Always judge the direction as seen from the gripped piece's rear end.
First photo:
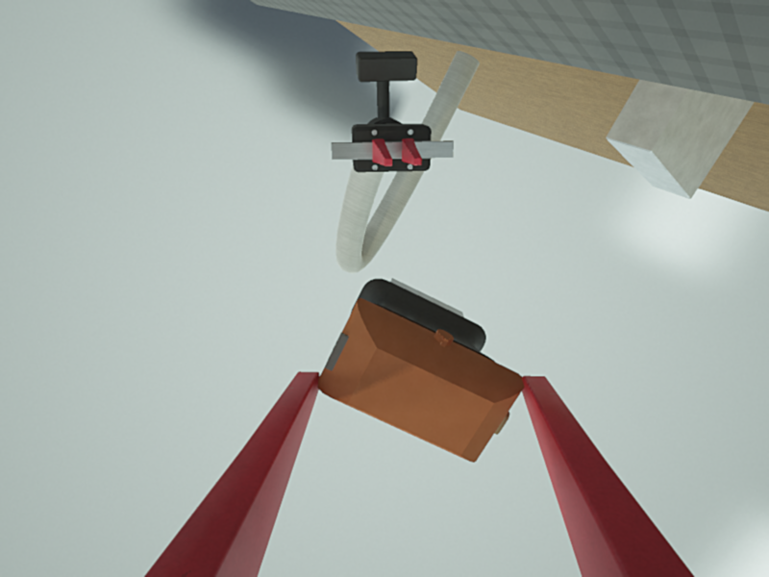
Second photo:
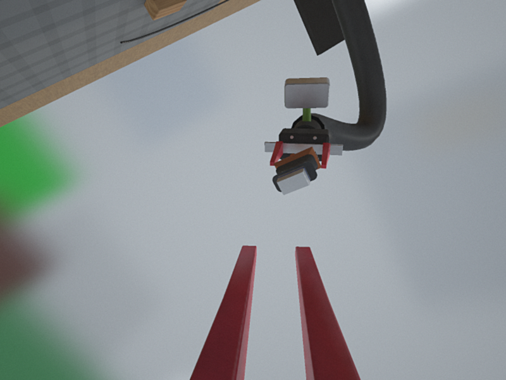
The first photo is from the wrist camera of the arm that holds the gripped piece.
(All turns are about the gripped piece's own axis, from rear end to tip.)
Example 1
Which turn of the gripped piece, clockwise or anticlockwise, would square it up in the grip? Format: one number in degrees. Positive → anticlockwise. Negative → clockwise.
+26.8

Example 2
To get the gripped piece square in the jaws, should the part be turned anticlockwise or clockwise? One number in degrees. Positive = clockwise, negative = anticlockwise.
-26.8
